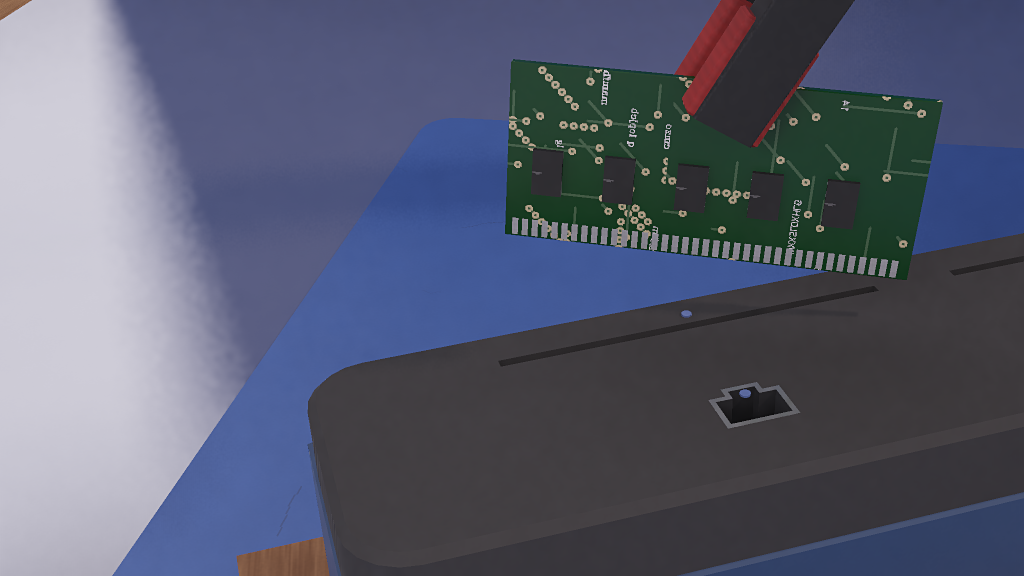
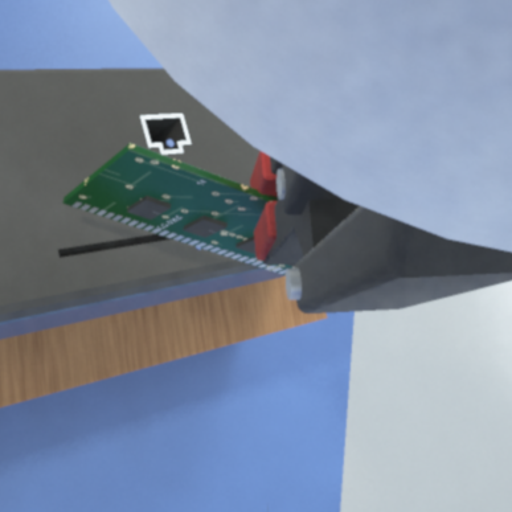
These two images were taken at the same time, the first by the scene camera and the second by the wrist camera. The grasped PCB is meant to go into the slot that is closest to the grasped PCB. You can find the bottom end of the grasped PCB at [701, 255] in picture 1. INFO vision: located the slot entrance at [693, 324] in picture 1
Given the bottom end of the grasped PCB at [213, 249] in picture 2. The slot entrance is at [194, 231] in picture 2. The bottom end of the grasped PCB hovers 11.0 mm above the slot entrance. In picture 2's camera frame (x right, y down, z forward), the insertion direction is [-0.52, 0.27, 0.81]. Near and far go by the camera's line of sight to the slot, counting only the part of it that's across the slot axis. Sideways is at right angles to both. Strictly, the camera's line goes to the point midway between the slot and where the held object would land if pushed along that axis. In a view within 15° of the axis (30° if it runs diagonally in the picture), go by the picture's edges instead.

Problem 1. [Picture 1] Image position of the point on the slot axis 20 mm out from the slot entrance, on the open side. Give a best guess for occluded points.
[696, 236]
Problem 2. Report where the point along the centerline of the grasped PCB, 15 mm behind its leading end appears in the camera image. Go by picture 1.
[709, 185]
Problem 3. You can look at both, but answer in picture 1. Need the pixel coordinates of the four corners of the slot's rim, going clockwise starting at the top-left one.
[504, 359], [867, 286], [872, 291], [507, 365]
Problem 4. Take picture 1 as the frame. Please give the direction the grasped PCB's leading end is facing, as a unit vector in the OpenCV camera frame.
[-0.03, 0.87, 0.48]
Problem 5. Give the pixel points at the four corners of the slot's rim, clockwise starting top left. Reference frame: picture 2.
[62, 248], [298, 211], [300, 218], [64, 257]
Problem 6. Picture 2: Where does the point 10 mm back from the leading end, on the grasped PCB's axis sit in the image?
[234, 239]
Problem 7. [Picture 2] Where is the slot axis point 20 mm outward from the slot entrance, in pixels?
[240, 208]
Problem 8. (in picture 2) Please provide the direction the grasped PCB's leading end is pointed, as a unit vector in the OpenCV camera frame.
[-0.45, 0.24, 0.86]
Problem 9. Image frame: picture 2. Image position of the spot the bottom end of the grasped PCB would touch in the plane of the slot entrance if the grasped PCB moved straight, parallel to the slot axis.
[188, 260]
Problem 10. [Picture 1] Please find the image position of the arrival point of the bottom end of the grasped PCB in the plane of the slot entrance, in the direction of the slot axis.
[700, 302]
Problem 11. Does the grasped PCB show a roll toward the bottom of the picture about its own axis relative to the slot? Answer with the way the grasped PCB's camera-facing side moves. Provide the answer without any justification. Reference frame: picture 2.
No
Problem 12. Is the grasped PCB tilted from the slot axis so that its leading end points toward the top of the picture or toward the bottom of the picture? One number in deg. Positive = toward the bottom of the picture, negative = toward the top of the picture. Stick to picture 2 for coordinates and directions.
0
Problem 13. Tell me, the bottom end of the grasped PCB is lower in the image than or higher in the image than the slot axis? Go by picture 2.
Lower
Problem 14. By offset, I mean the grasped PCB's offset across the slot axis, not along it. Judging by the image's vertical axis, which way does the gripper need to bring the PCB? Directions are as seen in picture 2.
Up
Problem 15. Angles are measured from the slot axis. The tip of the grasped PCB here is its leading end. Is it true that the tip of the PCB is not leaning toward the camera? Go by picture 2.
Yes
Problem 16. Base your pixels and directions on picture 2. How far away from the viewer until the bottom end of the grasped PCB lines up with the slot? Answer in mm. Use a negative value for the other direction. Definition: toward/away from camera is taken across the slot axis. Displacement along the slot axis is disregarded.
5.7
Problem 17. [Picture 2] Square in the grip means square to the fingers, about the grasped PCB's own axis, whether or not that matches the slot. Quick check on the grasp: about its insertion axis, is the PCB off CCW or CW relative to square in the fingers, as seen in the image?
CW
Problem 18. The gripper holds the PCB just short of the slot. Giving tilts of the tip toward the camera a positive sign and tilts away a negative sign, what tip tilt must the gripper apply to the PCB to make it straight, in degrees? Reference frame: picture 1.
-3°
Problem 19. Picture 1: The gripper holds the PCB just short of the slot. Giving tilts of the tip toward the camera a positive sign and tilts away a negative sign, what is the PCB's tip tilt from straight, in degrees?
+3°
